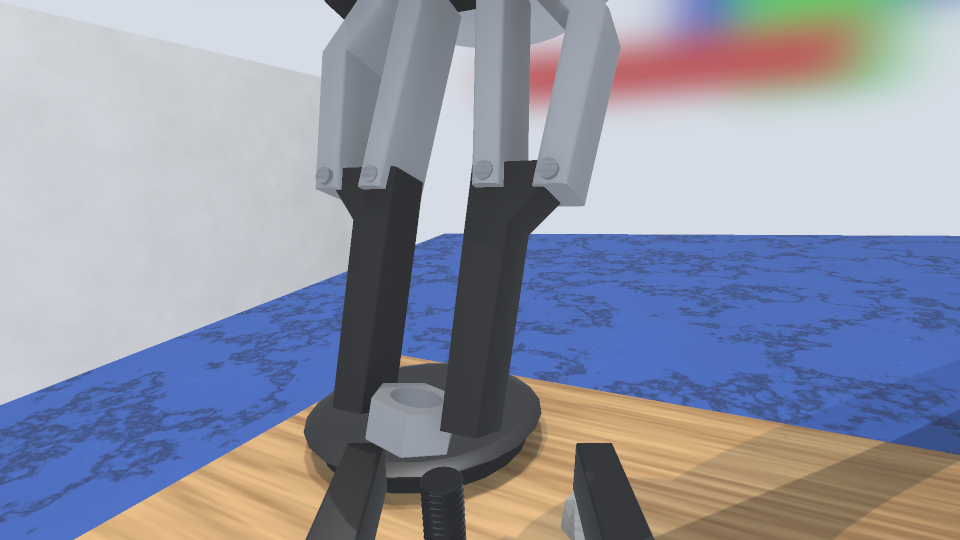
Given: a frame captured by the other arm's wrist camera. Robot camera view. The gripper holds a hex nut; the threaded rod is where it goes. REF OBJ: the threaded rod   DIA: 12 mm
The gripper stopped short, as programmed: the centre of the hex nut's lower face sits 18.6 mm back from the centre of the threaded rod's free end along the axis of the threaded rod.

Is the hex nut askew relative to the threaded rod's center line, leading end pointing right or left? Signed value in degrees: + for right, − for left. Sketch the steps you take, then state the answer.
Leading end at [410, 437]
10 mm back along its center line: [416, 398]
If it were straight, that would be at [407, 399]
The difference has a component of 9.3 px right
At about 4.23 px/mm, that's 9.3 / 4.23 = 2.2 mm
Its top leans asin(2.2 / 10) = 13° that way, so its leading end points left
So: -13

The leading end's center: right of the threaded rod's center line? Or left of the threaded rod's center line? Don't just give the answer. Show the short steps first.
Leading end at [410, 437], threaded rod at [441, 478]
Gap along the axis ≈ 18.6 mm
Pushed straight on, it lands at [415, 505]
Its miss has a component of 27.9 px left
Scale that way ≈ 3.89 px/mm
Offset = 27.9 / 3.89 = 7.2 mm
So: Left

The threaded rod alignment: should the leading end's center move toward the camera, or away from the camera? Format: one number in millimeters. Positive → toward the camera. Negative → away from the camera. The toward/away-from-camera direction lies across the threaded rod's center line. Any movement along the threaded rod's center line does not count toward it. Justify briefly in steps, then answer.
Leading end at [410, 437], threaded rod at [441, 478]
Gap along the axis ≈ 18.6 mm
Pushed straight on, it lands at [415, 505]
Its miss has a component of 23.5 px toward the camera
Scale that way ≈ 2.39 px/mm
Offset = 23.5 / 2.39 = 9.8 mm
So: -9.8

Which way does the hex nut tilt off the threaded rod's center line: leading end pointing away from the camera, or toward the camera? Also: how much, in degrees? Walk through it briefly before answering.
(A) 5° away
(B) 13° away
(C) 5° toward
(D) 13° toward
Leading end at [410, 437]
10 mm back along its center line: [416, 398]
If it were straight, that would be at [407, 399]
The difference has a component of 1.4 px away from the camera
At about 1.86 px/mm, that's 1.4 / 1.86 = 0.8 mm
Its top leans asin(0.8 / 10) = 5° that way, so its leading end points toward the camera
So: C

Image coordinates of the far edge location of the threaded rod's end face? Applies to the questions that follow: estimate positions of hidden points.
[440, 466]

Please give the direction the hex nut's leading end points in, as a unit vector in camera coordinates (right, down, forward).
[-0.17, 0.98, 0.10]

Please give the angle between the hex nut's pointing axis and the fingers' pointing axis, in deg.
13

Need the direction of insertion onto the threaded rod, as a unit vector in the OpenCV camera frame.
[0.04, 0.98, 0.21]

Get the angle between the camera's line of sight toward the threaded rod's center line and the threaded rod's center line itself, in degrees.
56
